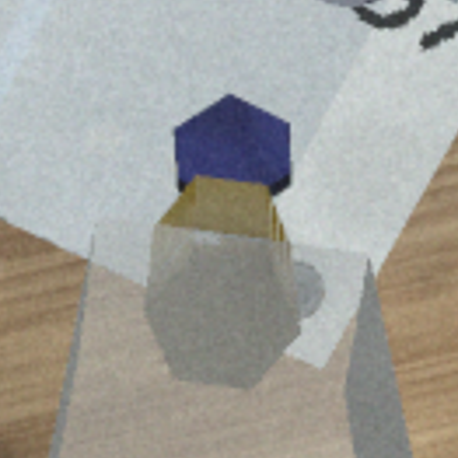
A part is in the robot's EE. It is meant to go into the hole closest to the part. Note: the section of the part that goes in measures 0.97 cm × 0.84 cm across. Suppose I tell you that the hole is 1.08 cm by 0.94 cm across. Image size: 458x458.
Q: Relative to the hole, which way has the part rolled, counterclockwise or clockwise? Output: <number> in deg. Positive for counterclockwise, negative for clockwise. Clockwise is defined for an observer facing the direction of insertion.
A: 18.6
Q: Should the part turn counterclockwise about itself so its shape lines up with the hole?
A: No
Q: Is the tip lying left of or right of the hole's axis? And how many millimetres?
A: 0.8 mm left
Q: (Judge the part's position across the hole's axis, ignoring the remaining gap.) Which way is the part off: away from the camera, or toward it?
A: toward
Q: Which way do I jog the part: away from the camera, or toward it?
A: away
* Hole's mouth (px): (233, 157)
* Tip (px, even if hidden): (222, 234)
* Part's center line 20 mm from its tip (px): (222, 348)
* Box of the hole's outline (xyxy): [173, 96, 291, 216]
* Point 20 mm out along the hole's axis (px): (234, 241)
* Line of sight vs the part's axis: 19.8°
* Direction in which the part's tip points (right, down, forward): [0.00, -0.32, 0.95]
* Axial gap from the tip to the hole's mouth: 21.7 mm
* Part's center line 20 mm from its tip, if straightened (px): (222, 348)
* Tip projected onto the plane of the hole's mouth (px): (222, 144)
